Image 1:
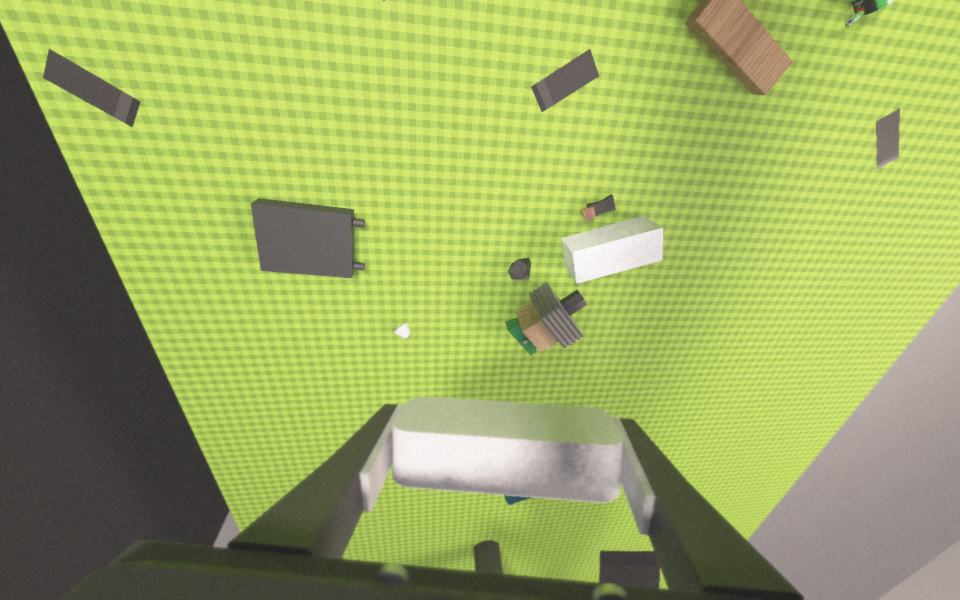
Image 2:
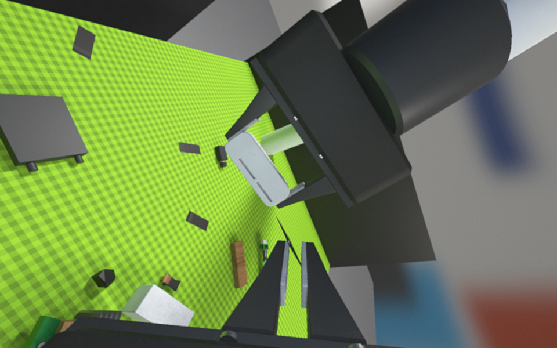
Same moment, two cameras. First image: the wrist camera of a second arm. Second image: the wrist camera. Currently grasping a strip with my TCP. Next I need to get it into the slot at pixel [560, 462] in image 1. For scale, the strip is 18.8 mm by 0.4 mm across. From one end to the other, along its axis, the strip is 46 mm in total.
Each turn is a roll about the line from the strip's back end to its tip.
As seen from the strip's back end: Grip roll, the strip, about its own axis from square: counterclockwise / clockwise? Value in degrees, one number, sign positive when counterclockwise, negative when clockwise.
30
